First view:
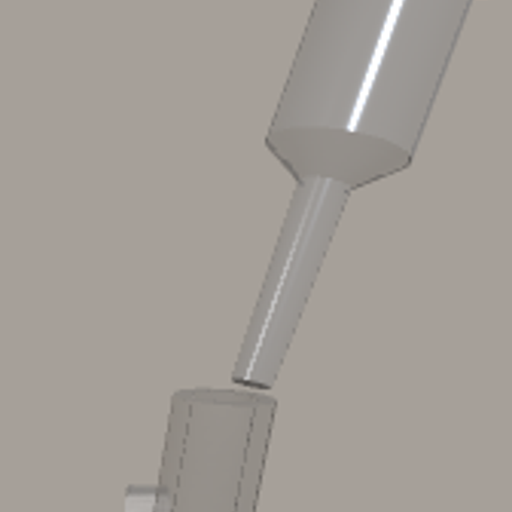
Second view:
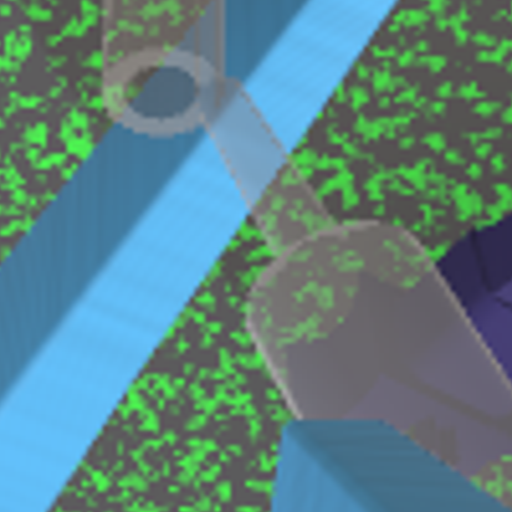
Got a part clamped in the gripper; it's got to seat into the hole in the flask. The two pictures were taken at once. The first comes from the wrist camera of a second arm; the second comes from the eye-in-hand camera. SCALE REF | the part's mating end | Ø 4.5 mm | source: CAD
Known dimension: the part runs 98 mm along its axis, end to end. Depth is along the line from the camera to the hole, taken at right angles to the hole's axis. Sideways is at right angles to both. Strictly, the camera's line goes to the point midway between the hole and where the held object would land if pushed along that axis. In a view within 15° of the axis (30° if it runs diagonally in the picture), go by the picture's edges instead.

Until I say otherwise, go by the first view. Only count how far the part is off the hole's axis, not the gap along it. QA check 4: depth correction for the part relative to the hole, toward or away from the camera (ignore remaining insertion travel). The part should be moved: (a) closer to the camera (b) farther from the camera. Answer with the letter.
a
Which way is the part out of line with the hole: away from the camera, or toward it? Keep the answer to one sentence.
It is out of line away from the camera.
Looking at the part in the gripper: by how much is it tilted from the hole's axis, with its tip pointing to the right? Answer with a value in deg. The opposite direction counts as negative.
-9.1
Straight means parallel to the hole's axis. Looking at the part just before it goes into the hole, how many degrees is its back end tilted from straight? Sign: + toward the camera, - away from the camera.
-18.0°
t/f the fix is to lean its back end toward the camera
true
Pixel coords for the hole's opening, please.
(224, 396)
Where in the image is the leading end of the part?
(251, 384)
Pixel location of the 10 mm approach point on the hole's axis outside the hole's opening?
(245, 283)
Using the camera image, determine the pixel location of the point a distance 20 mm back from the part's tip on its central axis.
(331, 166)
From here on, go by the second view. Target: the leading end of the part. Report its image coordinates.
(218, 96)
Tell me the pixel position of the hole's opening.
(161, 92)
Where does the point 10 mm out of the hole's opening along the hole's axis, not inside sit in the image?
(159, 187)
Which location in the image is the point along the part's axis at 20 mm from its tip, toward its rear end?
(326, 277)
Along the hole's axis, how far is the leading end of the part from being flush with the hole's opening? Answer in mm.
0.8 mm
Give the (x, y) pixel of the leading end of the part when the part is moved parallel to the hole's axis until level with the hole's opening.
(218, 89)
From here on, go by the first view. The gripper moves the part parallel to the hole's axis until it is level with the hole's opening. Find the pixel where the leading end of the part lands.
(249, 392)
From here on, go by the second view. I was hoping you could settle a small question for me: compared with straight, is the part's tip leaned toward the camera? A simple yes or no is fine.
No
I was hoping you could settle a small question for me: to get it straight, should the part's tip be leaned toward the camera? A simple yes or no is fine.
Yes
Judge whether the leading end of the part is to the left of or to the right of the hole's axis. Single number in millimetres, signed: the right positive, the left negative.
4.0
